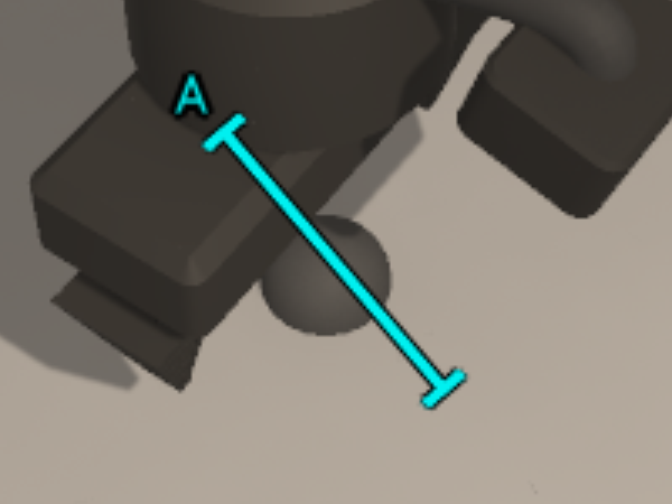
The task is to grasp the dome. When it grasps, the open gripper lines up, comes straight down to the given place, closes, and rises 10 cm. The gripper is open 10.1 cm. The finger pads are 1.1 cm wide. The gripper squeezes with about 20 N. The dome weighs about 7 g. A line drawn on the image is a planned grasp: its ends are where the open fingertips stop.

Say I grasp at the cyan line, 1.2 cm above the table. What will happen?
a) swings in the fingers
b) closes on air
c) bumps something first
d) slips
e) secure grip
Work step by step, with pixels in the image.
Open fingertips: [224, 132] and [443, 388]
Way in: clear.
The fingers overlap it by 0.5 cm from their tips.
They meet a corner or a slope.
That's too steep for friction to hold.
Answer: d
